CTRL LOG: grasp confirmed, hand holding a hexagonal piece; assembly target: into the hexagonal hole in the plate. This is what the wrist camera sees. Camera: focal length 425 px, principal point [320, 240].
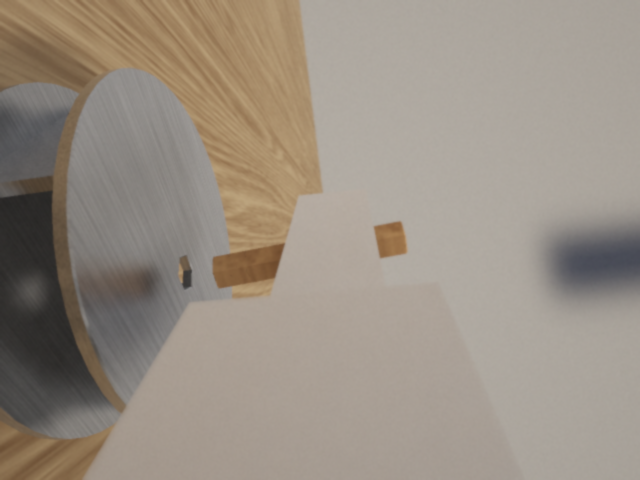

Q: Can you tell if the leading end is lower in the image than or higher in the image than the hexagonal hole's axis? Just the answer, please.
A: Lower

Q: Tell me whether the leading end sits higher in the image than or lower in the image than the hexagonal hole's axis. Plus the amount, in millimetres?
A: Lower, 1.1 mm

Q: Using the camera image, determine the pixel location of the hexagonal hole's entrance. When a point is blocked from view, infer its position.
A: [186, 272]

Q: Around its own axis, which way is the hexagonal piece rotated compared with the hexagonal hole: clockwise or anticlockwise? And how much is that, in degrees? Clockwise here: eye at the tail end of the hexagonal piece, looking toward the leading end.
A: Clockwise, 9 degrees

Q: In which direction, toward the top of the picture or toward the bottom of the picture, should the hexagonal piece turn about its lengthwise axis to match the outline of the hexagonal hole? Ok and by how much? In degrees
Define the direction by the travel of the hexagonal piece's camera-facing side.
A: Down, 9 degrees

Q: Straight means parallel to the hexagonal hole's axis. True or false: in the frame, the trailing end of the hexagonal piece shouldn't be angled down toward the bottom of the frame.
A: False

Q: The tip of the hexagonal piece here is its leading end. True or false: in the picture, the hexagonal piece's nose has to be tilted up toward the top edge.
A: True

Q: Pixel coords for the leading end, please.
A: [217, 272]

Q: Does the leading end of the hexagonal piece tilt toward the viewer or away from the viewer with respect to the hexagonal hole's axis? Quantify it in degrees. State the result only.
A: Toward, 1 degree

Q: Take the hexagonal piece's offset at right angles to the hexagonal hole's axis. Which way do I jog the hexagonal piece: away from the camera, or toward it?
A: away

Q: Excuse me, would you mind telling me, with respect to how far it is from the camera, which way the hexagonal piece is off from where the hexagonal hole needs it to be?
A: Too near the camera

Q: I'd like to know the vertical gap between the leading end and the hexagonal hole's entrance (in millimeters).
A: 9.6 mm

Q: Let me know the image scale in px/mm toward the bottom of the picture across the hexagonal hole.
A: 3.5

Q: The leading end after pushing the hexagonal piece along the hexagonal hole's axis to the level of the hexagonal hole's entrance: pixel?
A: [184, 276]
